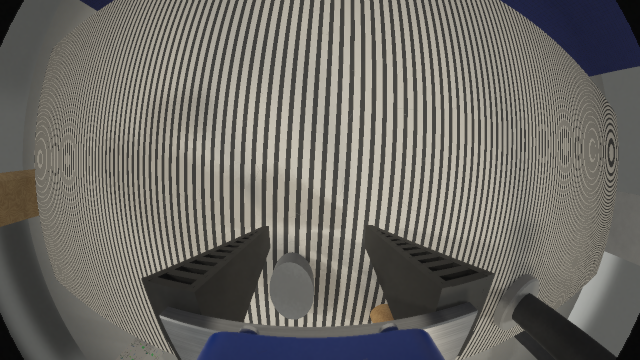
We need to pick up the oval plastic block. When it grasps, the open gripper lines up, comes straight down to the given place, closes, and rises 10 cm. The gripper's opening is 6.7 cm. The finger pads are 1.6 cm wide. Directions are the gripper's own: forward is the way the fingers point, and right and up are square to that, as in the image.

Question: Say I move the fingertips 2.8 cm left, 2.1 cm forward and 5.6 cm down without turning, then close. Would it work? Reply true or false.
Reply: true
